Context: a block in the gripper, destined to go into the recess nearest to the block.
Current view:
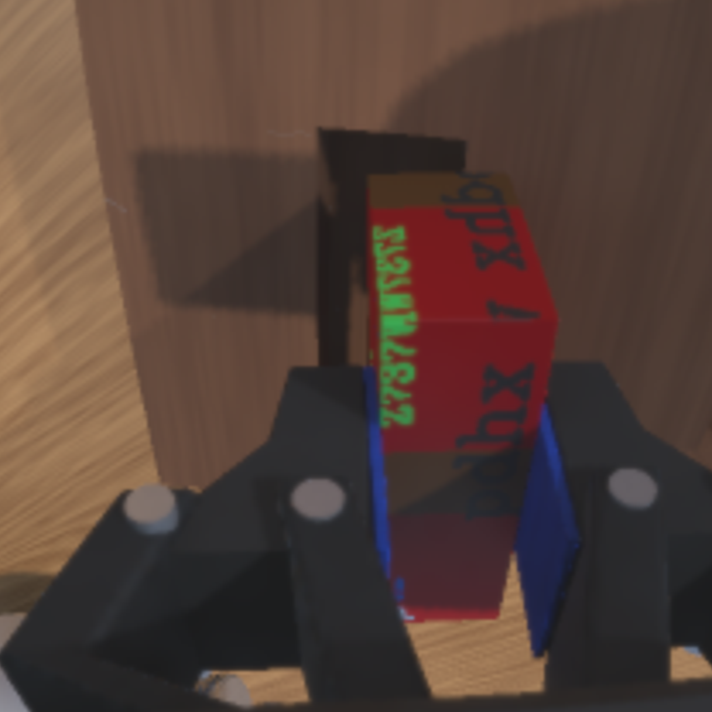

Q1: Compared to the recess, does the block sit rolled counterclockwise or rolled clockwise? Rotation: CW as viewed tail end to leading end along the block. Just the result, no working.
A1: counterclockwise

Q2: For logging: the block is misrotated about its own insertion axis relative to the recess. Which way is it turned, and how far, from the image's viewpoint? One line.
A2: counterclockwise 2 degrees

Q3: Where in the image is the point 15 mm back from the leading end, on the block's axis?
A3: (441, 419)

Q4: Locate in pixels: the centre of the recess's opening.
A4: (382, 304)

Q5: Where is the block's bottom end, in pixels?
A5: (428, 339)

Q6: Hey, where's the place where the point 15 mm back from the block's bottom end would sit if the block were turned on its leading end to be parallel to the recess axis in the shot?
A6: (420, 420)

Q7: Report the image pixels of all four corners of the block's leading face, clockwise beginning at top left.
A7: (367, 173), (508, 173), (473, 465), (366, 468)

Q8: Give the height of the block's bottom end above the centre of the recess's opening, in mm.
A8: 2.0

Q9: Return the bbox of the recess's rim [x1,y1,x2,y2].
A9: [316, 127, 467, 442]

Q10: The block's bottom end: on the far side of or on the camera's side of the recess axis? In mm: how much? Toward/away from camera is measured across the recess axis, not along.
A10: 3.2 mm to the far side

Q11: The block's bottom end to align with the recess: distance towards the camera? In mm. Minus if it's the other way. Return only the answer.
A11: 3.2

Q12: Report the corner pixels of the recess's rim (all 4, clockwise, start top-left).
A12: (316, 127), (467, 140), (431, 442), (318, 430)

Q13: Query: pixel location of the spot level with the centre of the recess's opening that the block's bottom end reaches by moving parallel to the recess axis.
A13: (429, 329)

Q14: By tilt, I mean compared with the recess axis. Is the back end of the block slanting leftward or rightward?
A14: It slants rightward.

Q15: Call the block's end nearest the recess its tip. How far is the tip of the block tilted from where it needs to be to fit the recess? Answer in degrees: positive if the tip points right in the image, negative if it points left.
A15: -9°

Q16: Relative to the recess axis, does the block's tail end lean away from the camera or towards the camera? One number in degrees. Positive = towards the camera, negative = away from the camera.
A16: 2

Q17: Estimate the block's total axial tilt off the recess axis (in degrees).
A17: 9
